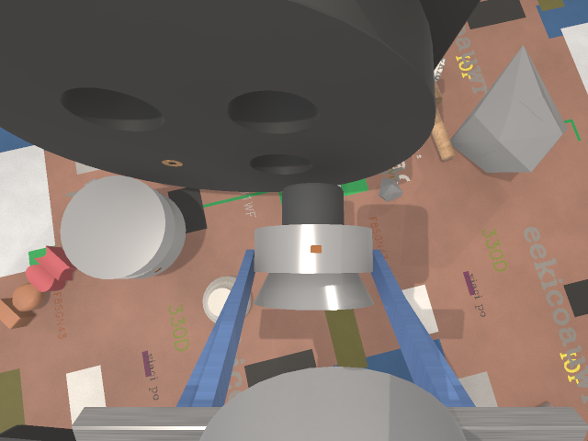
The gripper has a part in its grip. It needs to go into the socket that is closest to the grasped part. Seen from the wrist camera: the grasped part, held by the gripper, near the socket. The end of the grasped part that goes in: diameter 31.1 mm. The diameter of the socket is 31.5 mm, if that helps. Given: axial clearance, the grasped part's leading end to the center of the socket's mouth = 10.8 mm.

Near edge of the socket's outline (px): (279, 154)
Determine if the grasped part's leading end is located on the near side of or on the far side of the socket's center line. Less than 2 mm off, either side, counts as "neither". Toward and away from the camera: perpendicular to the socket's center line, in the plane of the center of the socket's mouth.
Far side
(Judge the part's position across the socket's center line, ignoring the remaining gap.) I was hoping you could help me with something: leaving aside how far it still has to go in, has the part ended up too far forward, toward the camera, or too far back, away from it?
back
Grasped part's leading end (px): (312, 189)
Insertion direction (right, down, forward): [0.02, -0.99, 0.17]
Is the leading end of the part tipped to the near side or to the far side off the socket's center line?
Near side
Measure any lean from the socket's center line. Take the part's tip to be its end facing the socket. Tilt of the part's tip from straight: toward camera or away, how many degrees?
Toward, 2°
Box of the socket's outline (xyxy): [249, 154, 312, 174]
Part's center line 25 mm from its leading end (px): (313, 238)
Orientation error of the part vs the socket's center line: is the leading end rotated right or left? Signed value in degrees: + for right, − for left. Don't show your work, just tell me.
-1
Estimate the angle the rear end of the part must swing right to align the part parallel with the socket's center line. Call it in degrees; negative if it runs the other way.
-1
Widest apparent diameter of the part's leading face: 58 px
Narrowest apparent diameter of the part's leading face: 12 px
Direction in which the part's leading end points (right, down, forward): [0.00, -0.99, 0.13]
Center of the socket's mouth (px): (281, 165)
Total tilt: 2 degrees
